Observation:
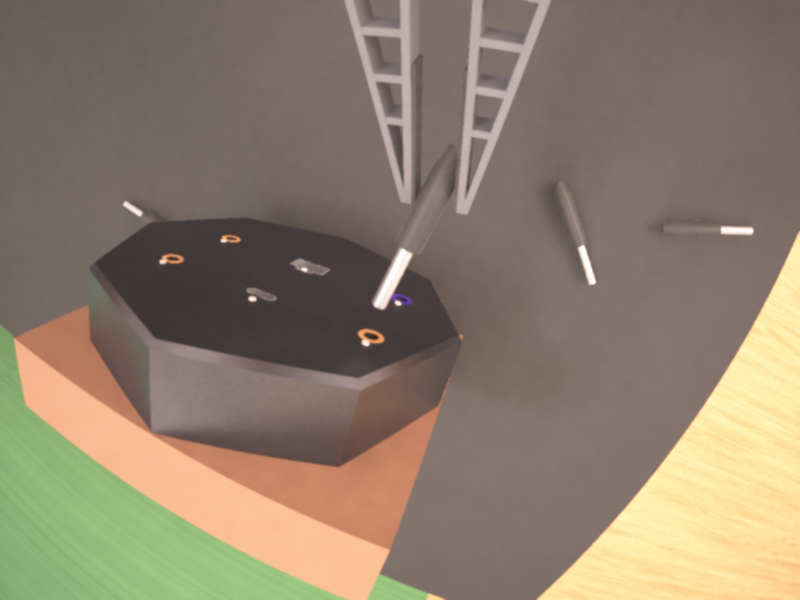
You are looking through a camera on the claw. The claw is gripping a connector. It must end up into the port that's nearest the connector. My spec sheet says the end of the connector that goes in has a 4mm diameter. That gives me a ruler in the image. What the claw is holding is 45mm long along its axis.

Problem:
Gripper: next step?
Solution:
Tilt the connector's back end 10° left, pivoting on its tip. Then slide it straight in.
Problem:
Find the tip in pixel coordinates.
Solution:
[377, 306]
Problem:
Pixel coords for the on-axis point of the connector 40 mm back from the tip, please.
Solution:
[448, 167]
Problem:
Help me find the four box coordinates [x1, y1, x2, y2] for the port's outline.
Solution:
[363, 332, 379, 340]
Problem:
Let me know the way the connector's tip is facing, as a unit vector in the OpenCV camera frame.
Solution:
[-0.43, 0.82, 0.38]
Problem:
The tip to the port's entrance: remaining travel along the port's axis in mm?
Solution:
9.0 mm
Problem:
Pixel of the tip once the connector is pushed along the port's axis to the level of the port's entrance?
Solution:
[369, 336]
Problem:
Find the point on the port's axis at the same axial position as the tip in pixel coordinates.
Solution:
[379, 306]
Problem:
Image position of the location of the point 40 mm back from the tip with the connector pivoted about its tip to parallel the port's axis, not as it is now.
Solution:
[420, 156]
